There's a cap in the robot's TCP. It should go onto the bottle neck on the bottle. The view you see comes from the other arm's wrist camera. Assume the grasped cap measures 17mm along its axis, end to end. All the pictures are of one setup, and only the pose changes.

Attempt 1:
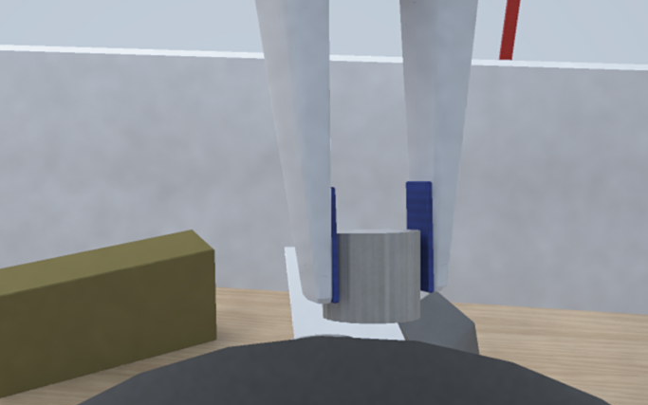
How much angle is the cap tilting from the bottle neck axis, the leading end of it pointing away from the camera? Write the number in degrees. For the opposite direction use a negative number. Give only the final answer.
-2
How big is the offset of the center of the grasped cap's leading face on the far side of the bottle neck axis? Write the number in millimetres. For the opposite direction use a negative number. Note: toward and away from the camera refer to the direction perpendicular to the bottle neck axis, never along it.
4.9
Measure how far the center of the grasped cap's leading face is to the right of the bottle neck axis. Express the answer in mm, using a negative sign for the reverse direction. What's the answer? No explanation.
10.0
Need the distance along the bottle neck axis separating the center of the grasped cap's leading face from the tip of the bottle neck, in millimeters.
3.8

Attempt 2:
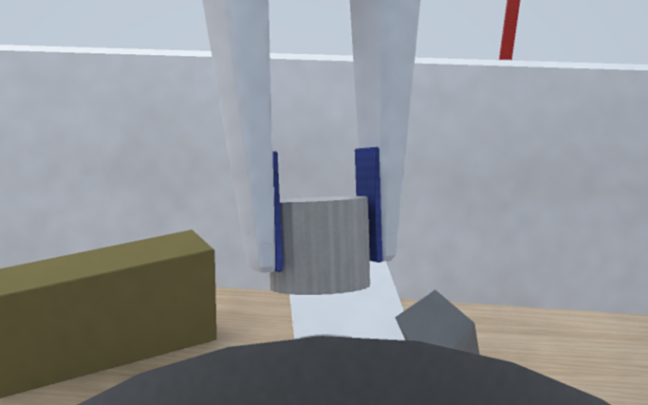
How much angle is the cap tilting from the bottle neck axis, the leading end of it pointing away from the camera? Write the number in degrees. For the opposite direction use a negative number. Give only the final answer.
0
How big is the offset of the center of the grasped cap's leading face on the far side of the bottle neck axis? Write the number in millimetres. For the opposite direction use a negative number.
-0.1
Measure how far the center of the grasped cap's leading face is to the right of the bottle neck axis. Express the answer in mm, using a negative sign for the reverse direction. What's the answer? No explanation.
0.0
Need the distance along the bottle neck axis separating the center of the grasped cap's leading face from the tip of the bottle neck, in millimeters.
10.9

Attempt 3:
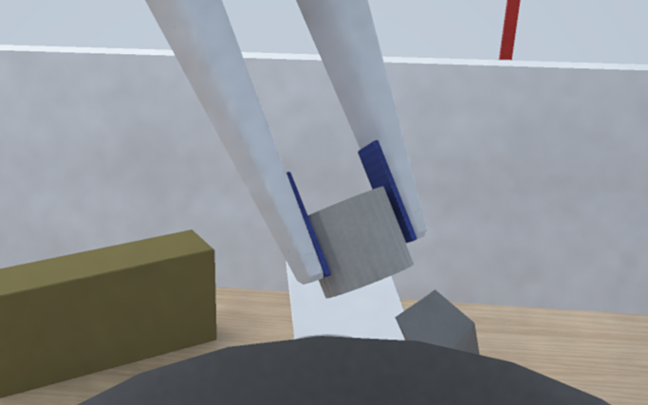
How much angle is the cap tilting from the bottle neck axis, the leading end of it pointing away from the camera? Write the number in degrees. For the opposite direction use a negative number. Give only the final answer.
-5
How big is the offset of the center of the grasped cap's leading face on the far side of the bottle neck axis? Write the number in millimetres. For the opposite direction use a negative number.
10.7
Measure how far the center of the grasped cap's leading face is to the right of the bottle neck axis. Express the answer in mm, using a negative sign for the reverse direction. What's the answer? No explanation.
10.0
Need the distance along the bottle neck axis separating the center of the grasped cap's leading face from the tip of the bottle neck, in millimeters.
10.2

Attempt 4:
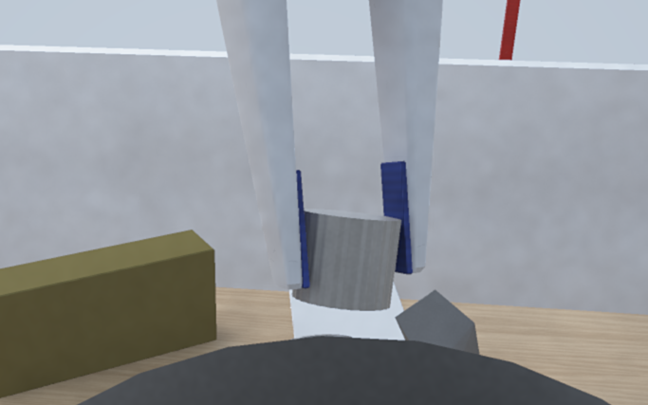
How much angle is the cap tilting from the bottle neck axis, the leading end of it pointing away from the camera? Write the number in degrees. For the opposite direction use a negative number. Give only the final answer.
0
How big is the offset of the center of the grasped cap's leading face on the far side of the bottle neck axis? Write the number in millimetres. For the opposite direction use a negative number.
2.1
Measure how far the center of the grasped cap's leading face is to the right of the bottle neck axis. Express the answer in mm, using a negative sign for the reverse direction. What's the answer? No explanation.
4.0
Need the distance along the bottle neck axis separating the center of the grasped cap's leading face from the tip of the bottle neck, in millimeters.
7.7
